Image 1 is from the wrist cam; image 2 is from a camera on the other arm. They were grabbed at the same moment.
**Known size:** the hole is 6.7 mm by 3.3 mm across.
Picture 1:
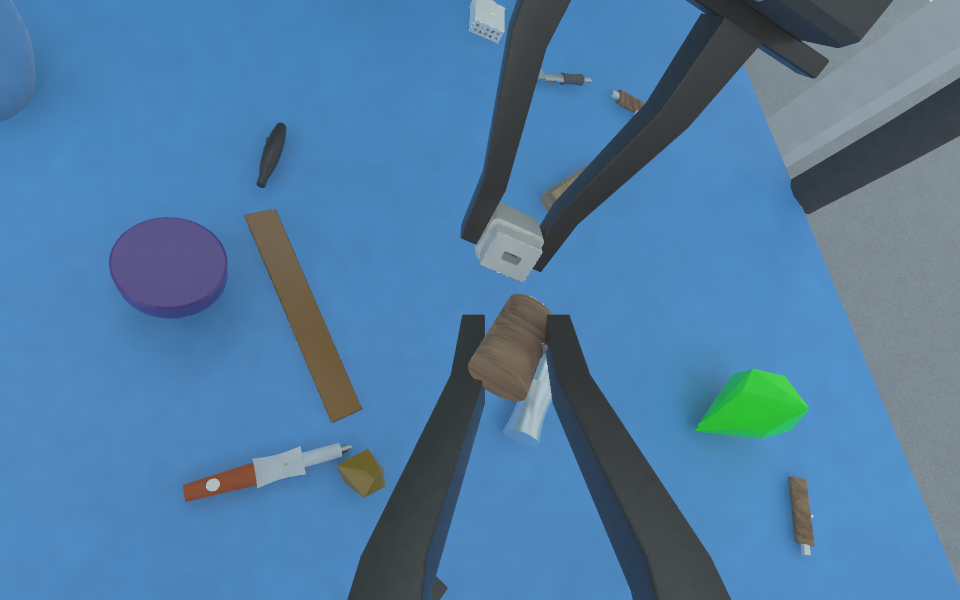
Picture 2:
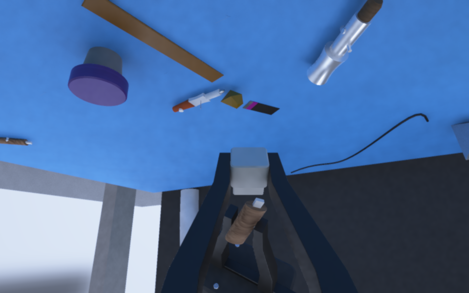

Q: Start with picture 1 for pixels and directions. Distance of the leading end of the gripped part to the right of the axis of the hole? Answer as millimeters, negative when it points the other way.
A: +5.1
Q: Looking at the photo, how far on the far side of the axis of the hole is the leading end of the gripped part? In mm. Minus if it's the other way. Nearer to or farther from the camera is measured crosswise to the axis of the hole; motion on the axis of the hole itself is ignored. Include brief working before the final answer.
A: Picture 1: leading end at (534, 302), hole at (511, 258)
Picture 2: leading end at (260, 200), hole at (247, 186)
Let g be the gap along the axis, d the offset away from picture 1's camera, and s the offset to the right in picture 1
s ≈ 5.1 mm
In picture 1 it looks 15.1 mm out along the axis: 0.49 g + 0.87 d - 0.03 s = 15.1
In picture 2 it looks 8.6 mm out along the axis: 0.68 g - 0.61 d + 0.4 s = 8.6
Solving: g = 16.9 mm, d = 8.0 mm
Final answer: +8.0
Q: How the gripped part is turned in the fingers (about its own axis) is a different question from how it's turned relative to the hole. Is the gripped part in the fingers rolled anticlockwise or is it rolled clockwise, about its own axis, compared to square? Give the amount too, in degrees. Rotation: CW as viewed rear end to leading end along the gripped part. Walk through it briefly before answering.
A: Across its leading end, its midline runs from (527, 297) to (542, 307)
Square in the fingers, that would run from (526, 301) to (544, 303)
So it's rolled about 28° clockwise
Final answer: clockwise, 28°
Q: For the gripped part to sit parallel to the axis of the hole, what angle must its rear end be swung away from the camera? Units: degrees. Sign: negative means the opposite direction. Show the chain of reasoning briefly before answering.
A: Leading end at (534, 302)
30 mm back along its center line: (514, 345)
If it were straight, that would be at (548, 364)
The difference has a component of 20.2 px nearer to the camera
At about 2.83 px/mm, that's 20.2 / 2.83 = 7.1 mm
Its rear end leans asin(7.1 / 30) = 14° that way, so its leading end points further from the camera
Final answer: +14
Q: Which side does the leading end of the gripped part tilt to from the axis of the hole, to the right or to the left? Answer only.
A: right
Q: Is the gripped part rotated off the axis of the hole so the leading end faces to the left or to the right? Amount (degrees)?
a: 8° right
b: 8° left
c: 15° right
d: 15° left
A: c
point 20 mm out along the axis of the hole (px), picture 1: (516, 290)
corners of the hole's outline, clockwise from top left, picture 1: (504, 250), (522, 258), (517, 266), (500, 258)
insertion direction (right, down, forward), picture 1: [-0.03, -0.56, 0.83]
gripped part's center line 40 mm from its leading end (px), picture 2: (238, 233)
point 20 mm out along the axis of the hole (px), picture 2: (246, 207)
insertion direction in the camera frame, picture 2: [0.00, -0.79, -0.62]
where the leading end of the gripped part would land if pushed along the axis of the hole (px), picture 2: (262, 182)
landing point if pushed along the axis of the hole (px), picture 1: (529, 275)
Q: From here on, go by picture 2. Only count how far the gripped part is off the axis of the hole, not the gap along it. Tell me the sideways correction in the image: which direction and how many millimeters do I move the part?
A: Left, 8.5 mm
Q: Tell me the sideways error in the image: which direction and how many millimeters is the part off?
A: Right, 8.5 mm
